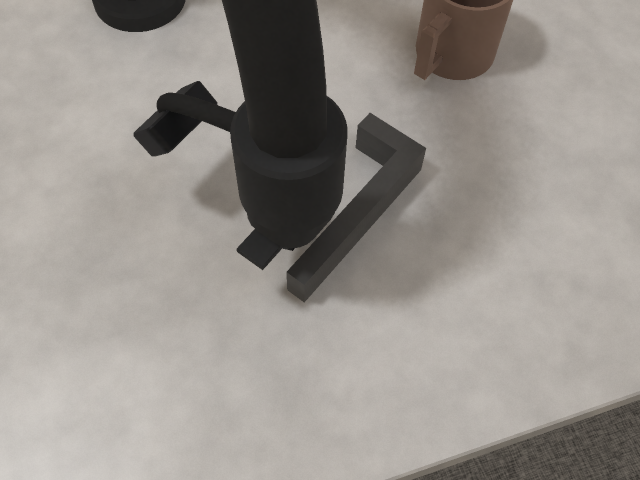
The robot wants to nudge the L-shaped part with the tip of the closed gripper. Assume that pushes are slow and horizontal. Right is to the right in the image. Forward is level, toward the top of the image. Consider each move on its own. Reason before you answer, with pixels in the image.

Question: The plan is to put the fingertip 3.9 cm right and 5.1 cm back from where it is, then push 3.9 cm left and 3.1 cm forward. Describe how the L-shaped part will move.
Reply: Center of mass: (363, 201)
Path: (342, 306) to (292, 269)
Looking along the push, its line passes 8.3 cm left of the center of mass.
Pushing on the left turns it clockwise.
Answer: It slides, and turns clockwise by about 15° (seen from above).

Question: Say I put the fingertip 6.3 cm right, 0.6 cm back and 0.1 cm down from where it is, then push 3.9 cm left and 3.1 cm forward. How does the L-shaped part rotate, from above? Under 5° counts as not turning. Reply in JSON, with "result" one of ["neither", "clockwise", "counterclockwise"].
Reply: Center of mass: (363, 201)
Path: (371, 254) to (322, 220)
Looking along the push, its line passes 3.3 cm left of the center of mass.
Pushing on the left turns it clockwise.
Answer: {"result": "clockwise"}
